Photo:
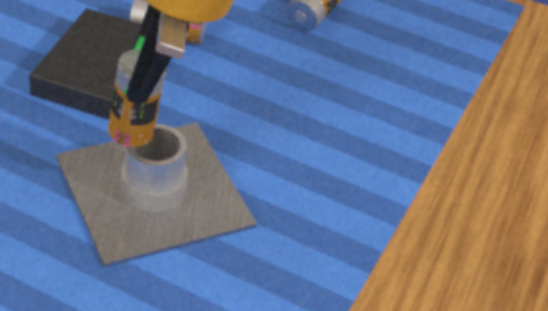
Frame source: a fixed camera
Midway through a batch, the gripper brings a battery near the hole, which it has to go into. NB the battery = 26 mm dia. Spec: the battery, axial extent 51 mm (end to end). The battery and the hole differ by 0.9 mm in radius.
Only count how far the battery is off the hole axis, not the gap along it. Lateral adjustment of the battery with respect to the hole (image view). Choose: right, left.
Right
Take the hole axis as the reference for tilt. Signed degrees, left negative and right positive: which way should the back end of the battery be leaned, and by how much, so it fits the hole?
-6°
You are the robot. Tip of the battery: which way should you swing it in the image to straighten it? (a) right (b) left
a
